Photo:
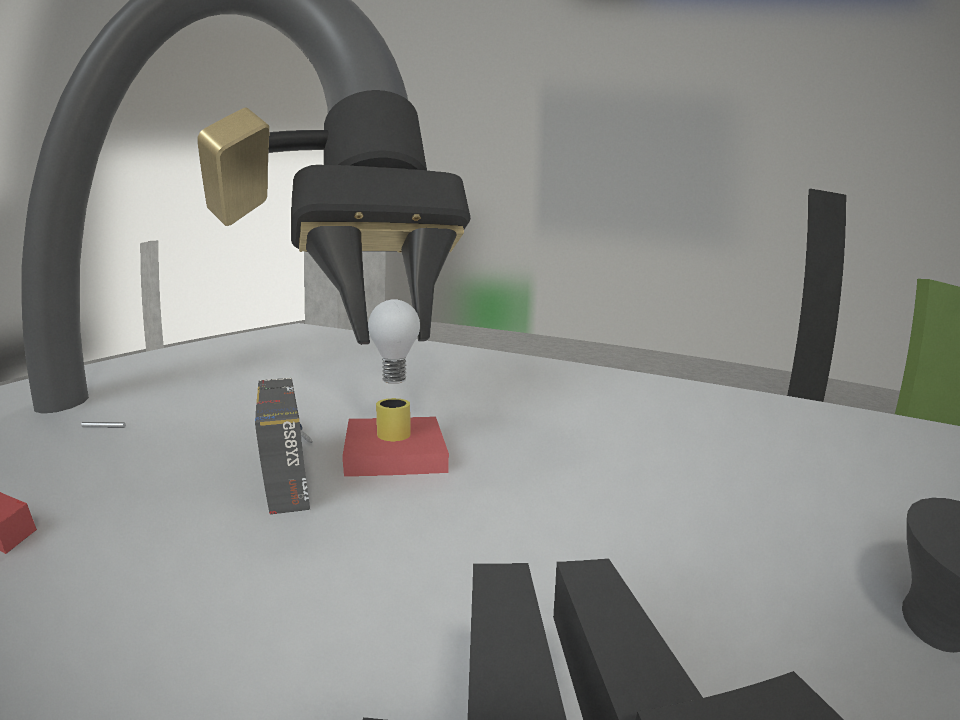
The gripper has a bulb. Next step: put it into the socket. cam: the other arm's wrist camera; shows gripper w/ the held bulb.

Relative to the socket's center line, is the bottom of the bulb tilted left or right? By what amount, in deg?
0°
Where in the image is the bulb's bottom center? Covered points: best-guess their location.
(394, 380)
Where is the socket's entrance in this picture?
(393, 403)
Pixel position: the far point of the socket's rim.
(393, 399)
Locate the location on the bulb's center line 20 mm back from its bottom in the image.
(393, 345)
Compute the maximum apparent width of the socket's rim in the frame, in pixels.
26
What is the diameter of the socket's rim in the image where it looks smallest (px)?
8
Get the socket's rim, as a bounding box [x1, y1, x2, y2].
[379, 399, 406, 407]
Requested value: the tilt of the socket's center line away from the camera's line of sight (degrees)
71
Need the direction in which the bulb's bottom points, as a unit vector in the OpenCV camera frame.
[-0.04, 0.97, 0.24]
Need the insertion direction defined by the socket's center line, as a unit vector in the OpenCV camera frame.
[-0.04, 0.97, 0.24]
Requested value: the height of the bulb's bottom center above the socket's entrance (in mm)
13.9
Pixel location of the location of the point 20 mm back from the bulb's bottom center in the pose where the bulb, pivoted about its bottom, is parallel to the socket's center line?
(393, 345)
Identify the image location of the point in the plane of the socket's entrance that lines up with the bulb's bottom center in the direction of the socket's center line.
(394, 403)
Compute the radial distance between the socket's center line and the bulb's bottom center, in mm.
1.2
